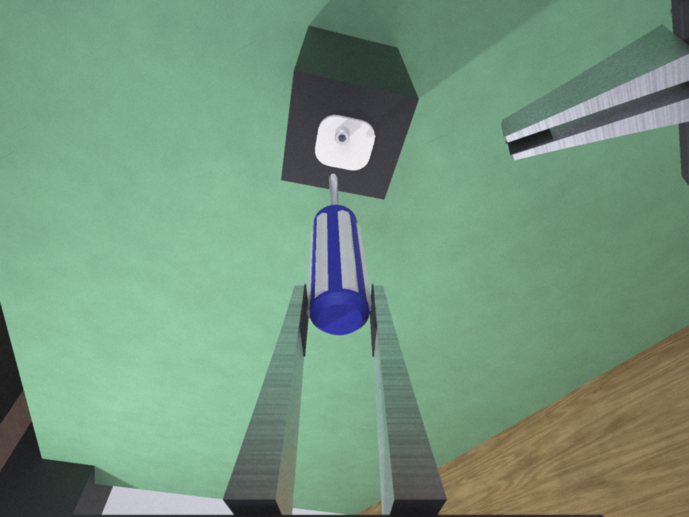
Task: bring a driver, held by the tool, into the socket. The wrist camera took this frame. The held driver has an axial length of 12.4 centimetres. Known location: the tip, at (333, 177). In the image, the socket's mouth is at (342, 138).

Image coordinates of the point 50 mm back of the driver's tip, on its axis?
(335, 217)
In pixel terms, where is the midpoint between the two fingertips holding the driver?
(339, 299)
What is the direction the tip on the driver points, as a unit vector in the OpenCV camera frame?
[-0.05, -0.60, 0.80]
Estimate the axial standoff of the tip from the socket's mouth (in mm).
12.8 mm
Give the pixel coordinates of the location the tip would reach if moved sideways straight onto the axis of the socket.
(342, 147)
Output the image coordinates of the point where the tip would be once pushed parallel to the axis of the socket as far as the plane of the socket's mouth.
(333, 167)
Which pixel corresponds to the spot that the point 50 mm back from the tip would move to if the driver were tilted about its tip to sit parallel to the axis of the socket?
(330, 225)
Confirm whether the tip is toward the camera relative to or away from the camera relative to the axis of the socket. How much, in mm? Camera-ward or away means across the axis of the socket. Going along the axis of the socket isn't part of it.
away, 20.2 mm
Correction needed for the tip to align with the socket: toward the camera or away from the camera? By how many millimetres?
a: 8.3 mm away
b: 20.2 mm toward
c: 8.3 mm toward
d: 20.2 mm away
b
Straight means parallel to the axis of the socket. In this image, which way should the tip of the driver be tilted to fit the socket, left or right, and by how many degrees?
Right, 2 degrees
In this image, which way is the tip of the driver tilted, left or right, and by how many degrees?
Left, 2 degrees
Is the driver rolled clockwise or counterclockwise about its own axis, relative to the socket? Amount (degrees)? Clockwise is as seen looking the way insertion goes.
Can't tell exactly from this view: somewhere between 1° clockwise and 29° counterclockwise. I'd look again from closer, or from another side.
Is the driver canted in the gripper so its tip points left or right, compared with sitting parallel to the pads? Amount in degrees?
left, 3°
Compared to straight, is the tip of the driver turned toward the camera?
No
